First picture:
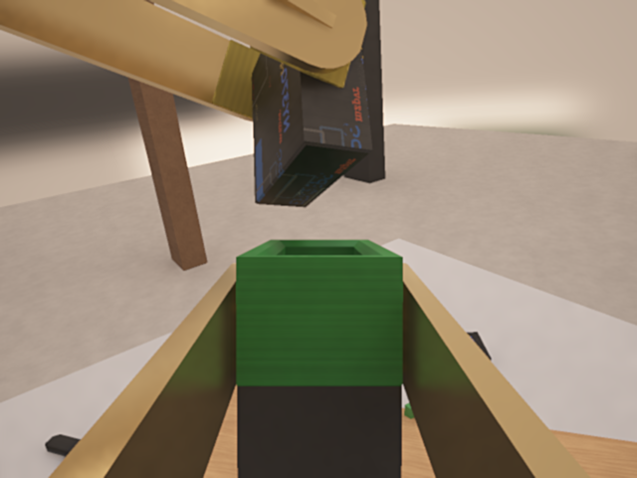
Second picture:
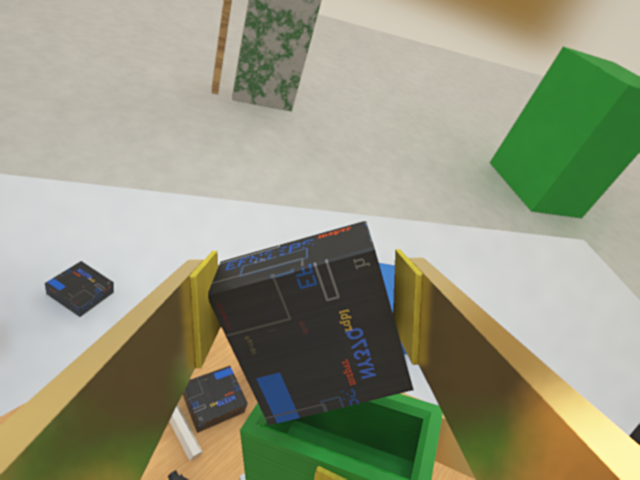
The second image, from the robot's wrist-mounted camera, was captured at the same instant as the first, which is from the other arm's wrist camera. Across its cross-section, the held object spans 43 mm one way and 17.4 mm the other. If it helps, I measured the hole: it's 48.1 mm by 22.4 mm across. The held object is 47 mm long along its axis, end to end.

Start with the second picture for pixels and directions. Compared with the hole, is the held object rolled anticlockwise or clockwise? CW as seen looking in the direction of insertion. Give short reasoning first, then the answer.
Across its leading end, its midline runs from (273, 402) to (405, 370)
Matched to the hole, that would run from (280, 381) to (406, 392)
So it's rolled about 24° anticlockwise
Final answer: Anticlockwise

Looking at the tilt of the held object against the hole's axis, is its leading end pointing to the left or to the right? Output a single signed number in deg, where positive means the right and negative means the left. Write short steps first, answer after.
Leading end at (338, 386)
30 mm back along its center line: (309, 307)
If it were straight, that would be at (341, 307)
The difference has a component of 32.6 px to the left
At about 3.65 px/mm, that's 32.6 / 3.65 = 8.9 mm
Its tail end leans asin(8.9 / 30) = 17° that way, so its leading end points to the right
Final answer: 17

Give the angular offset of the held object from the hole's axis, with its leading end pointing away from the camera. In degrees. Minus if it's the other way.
-1

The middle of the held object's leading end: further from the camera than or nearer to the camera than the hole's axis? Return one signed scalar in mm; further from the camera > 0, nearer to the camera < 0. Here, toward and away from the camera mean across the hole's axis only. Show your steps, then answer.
The second picture: leading end at (338, 386), hole at (344, 418)
The first picture: leading end at (305, 182), hole at (319, 246)
Let g be the gap along the axis, d the offset away from the second picture's camera, and s the offset to the right in the second picture
s ≈ -2.4 mm
In the second picture it looks 8.5 mm out along the axis: 0.63 g + 0.78 d + 0.01 s = 8.5
In the first picture it looks 17.4 mm out along the axis: 1.0 g + 0.02 d - 0.07 s = 17.4
Solving: g = 17.3 mm, d = -3.0 mm
Final answer: -3.0

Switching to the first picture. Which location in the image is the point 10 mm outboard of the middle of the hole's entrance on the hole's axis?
(319, 209)

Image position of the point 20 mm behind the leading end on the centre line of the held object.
(301, 116)

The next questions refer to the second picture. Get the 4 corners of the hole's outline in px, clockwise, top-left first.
(292, 373), (424, 414), (411, 475), (263, 421)

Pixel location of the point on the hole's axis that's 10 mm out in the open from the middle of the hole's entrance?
(346, 396)

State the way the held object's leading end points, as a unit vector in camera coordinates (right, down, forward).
[0.29, 0.87, 0.39]

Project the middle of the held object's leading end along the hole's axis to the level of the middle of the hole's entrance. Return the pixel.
(337, 425)

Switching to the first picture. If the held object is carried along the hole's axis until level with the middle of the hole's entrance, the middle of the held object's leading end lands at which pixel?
(305, 245)
